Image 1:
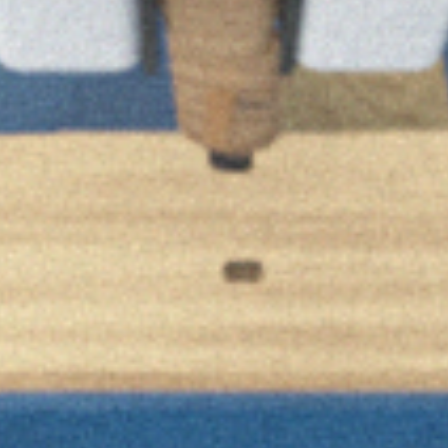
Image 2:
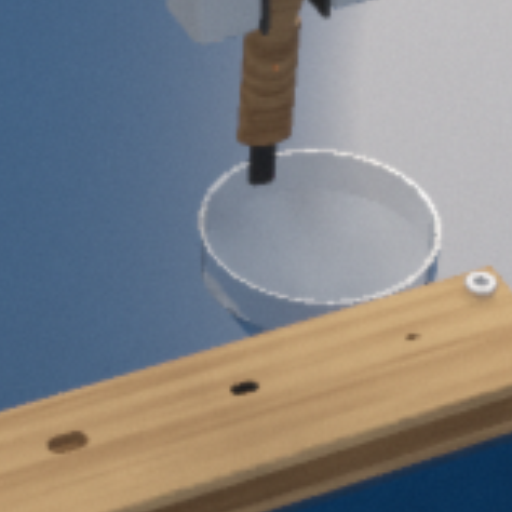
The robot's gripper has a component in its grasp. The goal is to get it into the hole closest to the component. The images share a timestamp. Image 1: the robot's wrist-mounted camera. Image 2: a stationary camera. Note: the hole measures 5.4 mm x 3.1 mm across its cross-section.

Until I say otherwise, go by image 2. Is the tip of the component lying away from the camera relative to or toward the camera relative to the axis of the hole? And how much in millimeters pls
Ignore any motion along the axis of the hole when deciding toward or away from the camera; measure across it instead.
Away, 2.3 mm
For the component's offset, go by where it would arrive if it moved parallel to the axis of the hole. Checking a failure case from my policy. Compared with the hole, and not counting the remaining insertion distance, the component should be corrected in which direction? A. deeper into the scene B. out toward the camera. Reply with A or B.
B
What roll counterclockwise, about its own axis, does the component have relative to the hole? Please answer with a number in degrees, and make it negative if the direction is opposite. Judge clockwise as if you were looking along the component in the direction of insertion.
-8
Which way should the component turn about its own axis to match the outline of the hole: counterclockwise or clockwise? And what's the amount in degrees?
Counterclockwise, 8°
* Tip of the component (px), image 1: (230, 161)
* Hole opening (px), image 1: (243, 271)
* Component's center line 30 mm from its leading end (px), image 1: (224, 45)
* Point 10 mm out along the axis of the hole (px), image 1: (243, 247)
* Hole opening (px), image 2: (244, 388)
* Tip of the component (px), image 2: (260, 180)
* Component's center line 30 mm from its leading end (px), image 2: (272, 34)
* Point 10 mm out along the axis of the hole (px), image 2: (247, 346)
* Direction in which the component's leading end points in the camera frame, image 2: [-0.06, 0.80, 0.60]
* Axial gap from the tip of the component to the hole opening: 45.3 mm
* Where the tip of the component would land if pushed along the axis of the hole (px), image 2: (248, 379)
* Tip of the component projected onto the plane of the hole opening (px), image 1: (229, 285)
